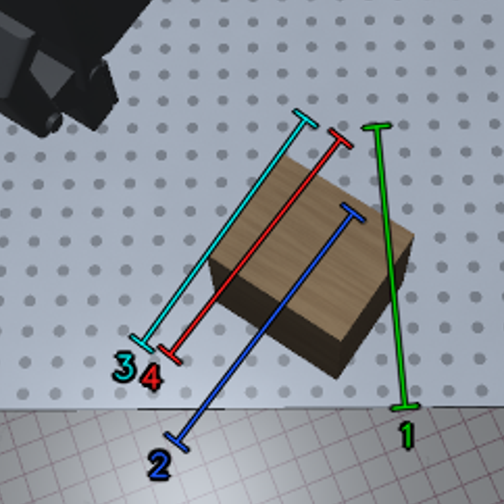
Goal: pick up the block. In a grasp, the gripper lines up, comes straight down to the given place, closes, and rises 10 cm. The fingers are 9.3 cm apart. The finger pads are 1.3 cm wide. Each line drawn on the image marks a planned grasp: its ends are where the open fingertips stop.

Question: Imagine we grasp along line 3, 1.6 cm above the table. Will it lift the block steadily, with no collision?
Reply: No
